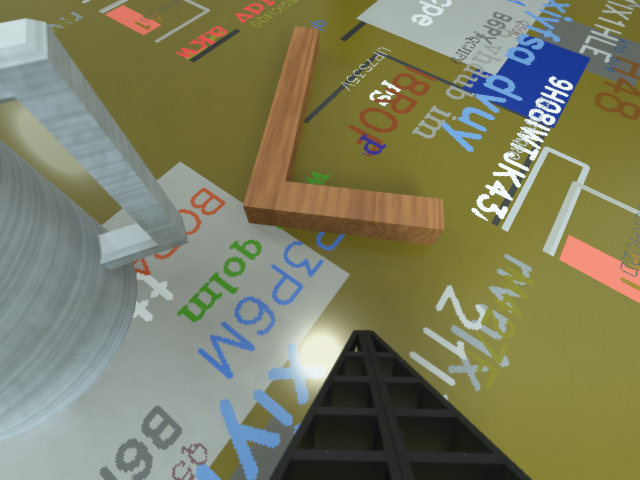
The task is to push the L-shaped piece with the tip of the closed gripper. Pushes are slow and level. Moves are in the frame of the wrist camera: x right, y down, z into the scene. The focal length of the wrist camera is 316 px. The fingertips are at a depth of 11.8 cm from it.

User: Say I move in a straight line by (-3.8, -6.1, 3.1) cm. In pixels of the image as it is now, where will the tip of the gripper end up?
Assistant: (272, 186)

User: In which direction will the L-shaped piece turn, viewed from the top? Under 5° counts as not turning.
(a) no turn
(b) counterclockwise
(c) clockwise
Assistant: c
